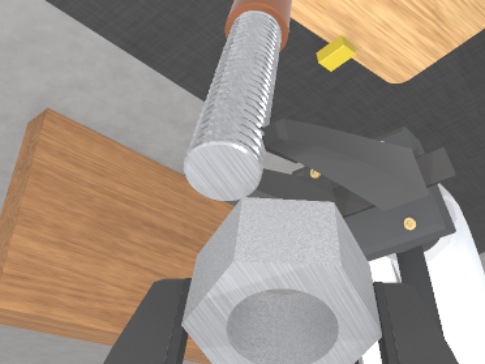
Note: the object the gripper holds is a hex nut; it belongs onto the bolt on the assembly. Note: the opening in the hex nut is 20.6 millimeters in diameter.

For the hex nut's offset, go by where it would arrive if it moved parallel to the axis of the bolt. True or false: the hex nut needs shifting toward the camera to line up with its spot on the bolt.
True
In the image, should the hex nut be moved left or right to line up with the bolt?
Left
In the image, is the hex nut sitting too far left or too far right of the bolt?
Right
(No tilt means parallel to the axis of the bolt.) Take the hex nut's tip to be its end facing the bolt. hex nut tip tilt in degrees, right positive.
-2
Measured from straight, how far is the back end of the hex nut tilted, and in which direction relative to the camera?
6°, toward the camera
